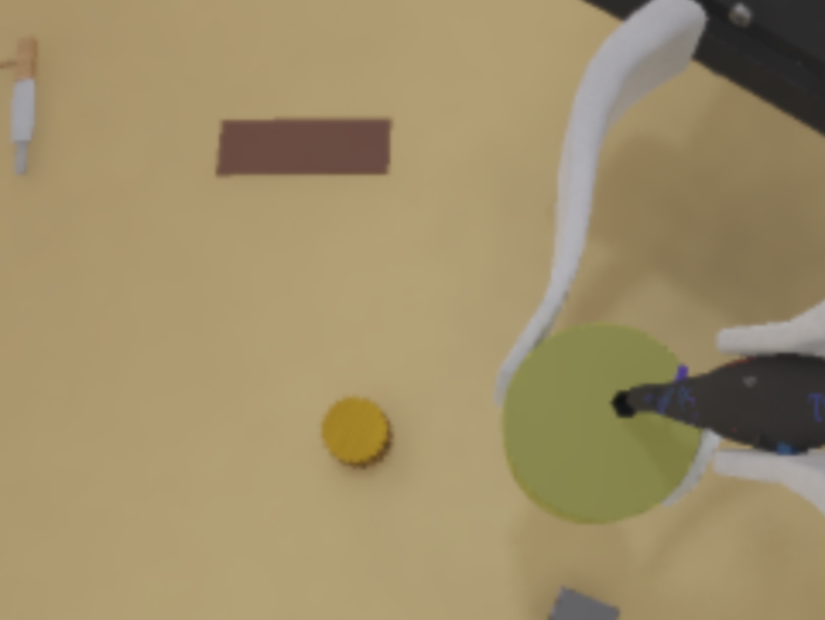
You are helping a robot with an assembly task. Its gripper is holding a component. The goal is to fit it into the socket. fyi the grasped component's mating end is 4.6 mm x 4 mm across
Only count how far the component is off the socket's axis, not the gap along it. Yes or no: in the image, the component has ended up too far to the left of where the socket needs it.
No

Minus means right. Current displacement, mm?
-1.0 mm

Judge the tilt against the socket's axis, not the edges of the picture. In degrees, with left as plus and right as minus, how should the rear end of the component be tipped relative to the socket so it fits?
+16°

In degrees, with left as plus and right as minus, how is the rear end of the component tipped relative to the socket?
-16°

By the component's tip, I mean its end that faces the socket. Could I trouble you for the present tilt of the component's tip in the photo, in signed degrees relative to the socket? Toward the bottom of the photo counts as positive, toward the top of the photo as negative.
-8°

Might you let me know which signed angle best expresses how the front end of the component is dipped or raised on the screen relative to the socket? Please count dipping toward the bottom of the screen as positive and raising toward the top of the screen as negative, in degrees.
-8°

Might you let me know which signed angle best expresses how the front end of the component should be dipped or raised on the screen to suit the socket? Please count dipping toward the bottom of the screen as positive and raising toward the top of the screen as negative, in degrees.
+8°
